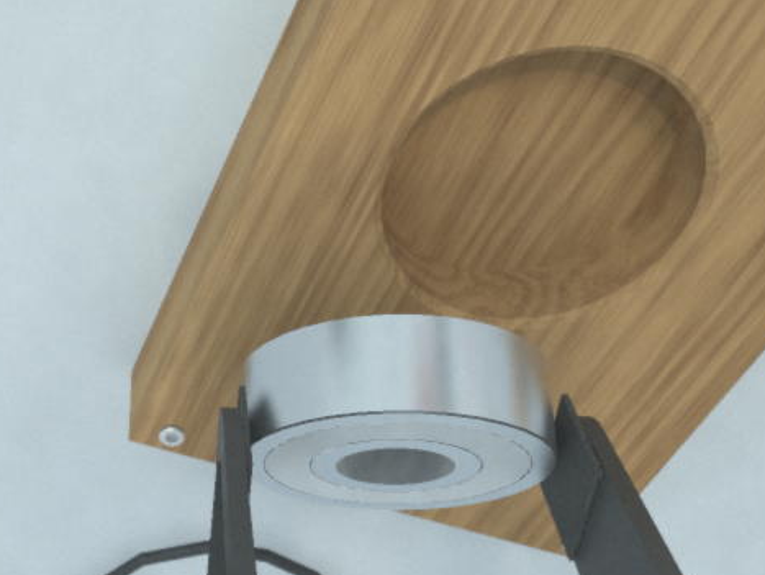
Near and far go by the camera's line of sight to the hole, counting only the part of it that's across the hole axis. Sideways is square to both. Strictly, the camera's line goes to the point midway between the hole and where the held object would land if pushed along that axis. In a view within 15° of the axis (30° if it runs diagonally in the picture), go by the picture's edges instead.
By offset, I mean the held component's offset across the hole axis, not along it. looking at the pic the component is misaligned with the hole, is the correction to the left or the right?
to the right
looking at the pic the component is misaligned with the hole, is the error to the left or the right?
to the left
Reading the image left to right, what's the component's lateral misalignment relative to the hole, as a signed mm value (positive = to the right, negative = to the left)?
-26.8 mm
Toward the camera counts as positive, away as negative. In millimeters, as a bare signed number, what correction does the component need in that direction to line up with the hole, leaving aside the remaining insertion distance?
14.5
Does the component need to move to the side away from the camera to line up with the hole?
No
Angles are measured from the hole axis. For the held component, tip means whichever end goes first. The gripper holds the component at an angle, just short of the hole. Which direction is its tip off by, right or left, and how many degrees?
Right, 12 degrees
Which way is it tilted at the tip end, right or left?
right
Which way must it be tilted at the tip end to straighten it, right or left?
left
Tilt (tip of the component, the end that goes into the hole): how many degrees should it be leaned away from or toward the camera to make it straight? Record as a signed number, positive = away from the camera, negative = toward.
24°
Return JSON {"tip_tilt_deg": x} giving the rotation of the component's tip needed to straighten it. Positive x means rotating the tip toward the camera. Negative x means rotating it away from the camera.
{"tip_tilt_deg": -24}
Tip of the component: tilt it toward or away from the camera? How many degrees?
Away, 24°
